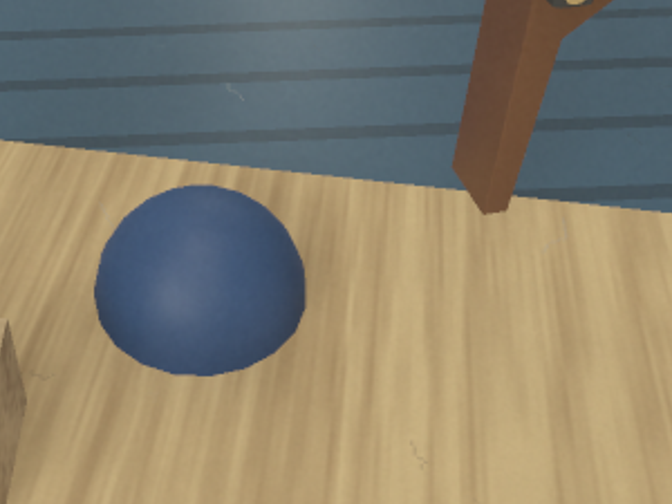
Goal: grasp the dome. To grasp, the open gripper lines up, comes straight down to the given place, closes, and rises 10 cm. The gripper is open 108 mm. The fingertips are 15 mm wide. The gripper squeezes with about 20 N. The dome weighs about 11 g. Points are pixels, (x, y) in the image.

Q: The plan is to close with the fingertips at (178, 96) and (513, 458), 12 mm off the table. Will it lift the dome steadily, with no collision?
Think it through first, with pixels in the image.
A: Way in: clear.
The fingers overlap it by 5 mm from their tips.
They meet a corner or a slope.
That's too steep for friction to hold.
Answer: No.
